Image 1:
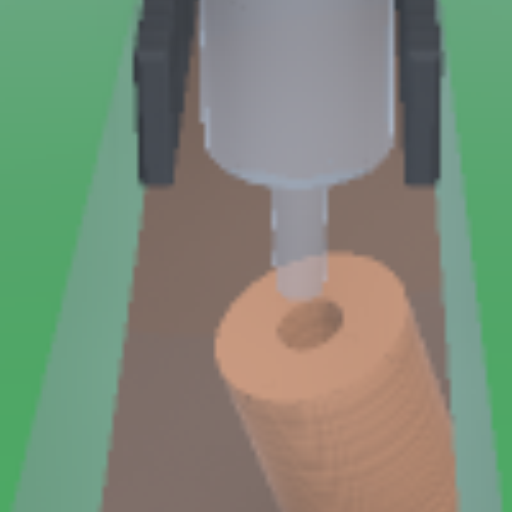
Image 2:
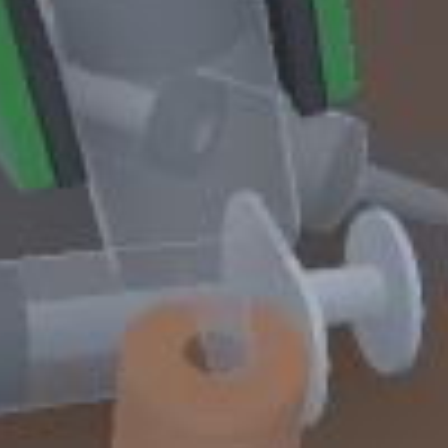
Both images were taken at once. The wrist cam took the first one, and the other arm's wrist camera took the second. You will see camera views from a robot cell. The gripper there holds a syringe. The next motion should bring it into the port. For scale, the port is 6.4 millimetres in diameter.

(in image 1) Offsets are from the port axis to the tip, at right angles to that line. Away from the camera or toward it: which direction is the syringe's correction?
Toward the camera.
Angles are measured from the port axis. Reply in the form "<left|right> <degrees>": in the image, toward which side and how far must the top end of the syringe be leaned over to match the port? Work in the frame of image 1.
left 16.8
